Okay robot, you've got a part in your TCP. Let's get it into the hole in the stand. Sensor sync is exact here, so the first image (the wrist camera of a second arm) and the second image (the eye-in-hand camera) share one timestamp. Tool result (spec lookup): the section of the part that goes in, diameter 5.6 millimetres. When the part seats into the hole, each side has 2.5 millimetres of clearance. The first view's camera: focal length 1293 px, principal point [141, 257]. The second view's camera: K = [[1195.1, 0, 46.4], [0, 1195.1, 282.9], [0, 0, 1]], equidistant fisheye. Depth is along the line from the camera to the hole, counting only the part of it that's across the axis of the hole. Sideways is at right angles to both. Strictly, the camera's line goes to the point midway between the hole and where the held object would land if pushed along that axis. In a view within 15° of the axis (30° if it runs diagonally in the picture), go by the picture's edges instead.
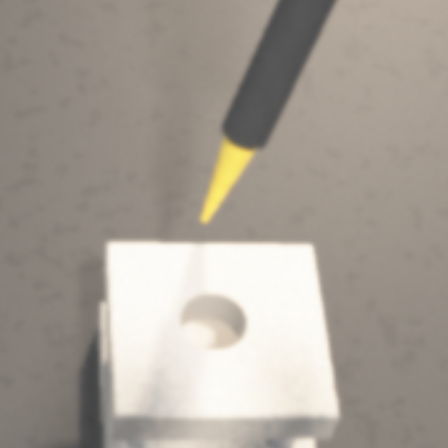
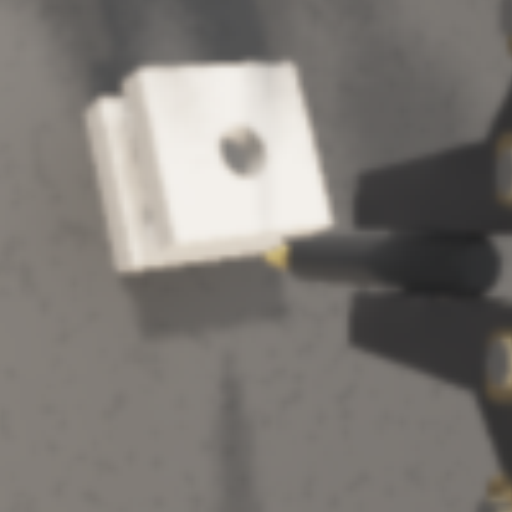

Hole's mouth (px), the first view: [214, 321]
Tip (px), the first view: [204, 219]
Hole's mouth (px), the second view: [243, 151]
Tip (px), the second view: [267, 255]
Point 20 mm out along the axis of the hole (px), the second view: [304, 117]
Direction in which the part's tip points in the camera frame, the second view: [-0.17, -0.04, 0.99]
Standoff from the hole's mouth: 0.3 mm
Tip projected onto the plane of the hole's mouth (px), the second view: [266, 256]
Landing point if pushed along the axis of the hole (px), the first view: [203, 221]

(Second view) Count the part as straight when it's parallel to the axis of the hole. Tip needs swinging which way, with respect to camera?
Toward the camera.

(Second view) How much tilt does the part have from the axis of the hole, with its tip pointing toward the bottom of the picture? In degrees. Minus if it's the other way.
-7

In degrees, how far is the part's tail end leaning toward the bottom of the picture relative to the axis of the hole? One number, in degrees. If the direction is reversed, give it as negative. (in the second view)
7

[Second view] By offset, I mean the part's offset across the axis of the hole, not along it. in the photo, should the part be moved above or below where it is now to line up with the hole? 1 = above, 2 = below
1

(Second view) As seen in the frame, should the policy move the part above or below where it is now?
Above
